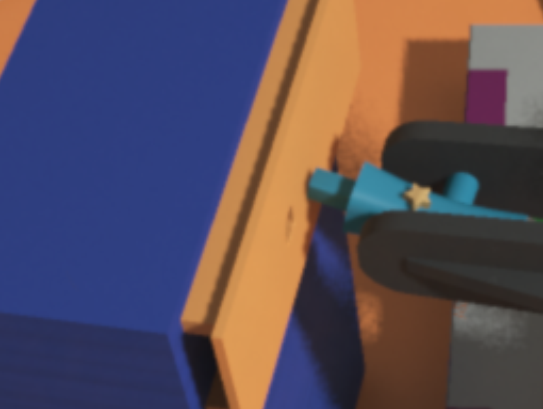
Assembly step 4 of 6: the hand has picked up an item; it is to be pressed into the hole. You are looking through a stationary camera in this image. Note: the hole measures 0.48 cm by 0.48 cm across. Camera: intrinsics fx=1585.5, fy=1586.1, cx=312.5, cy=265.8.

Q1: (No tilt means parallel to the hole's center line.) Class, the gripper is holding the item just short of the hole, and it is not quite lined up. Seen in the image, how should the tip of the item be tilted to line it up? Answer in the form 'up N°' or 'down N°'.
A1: down 12°

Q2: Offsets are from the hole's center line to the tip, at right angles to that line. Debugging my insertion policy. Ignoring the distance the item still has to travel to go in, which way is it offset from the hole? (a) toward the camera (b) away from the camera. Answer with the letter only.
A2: b

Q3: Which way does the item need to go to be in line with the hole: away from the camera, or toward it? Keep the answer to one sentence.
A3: It needs to go toward the camera.

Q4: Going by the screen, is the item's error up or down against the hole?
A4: The error is up on the screen.

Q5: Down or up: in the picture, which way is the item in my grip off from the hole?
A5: up

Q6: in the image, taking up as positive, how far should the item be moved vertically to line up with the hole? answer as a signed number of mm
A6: -7.1 mm
